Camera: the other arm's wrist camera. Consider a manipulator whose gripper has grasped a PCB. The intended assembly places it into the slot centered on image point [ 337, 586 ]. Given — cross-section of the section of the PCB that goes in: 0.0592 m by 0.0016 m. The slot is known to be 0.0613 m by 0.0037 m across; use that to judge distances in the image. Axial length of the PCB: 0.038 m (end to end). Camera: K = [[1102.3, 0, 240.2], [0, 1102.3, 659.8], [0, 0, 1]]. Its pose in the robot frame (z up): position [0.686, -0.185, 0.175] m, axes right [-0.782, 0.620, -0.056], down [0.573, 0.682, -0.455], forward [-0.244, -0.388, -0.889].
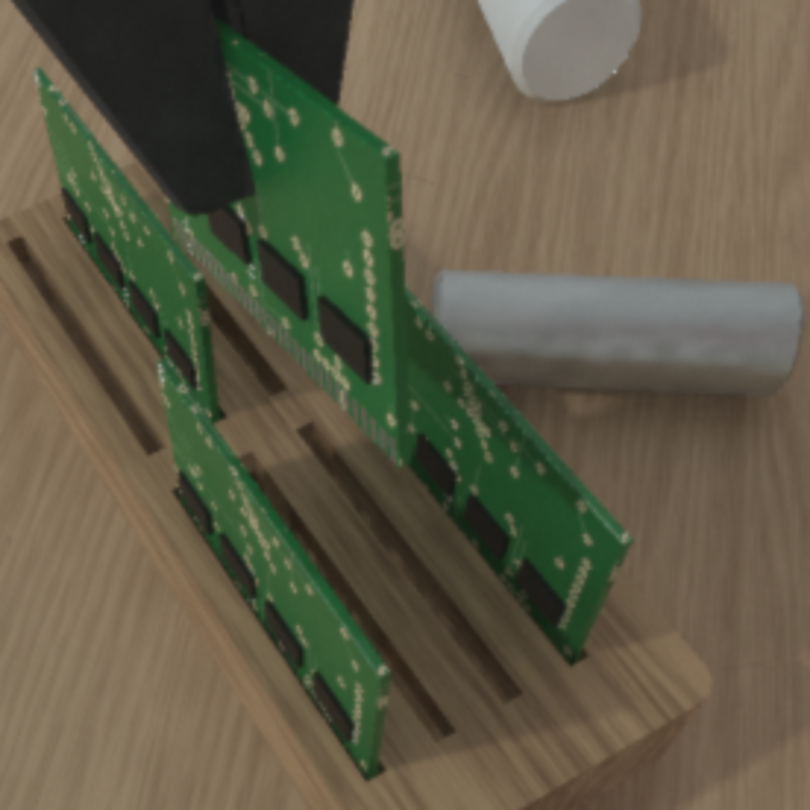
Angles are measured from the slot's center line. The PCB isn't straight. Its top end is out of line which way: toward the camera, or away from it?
away
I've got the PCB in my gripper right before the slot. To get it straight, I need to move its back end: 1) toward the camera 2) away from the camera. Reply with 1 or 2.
1
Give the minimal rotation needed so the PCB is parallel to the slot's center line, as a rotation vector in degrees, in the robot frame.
[-10, 1, 0]
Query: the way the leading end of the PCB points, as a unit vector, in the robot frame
[0.02, 0.18, -0.98]
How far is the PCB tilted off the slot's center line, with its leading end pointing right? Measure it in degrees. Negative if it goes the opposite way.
+6
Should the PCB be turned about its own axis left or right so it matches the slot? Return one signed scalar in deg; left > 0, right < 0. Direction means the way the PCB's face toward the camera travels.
0
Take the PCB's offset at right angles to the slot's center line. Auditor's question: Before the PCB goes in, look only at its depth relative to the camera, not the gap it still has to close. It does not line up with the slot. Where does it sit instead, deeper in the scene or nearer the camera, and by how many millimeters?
Deeper in the scene, 12 mm
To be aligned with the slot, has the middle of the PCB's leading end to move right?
Yes
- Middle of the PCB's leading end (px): [278, 337]
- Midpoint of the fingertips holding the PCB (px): [255, 187]
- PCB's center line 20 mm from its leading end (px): [258, 196]
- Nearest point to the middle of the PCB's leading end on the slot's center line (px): [344, 406]
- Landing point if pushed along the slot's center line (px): [285, 525]
